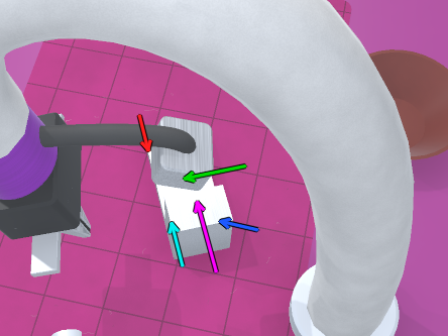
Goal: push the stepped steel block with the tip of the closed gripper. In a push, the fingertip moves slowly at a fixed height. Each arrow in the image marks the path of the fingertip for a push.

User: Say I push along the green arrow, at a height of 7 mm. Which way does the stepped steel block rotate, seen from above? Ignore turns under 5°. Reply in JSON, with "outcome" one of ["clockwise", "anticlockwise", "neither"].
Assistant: {"outcome": "anticlockwise"}
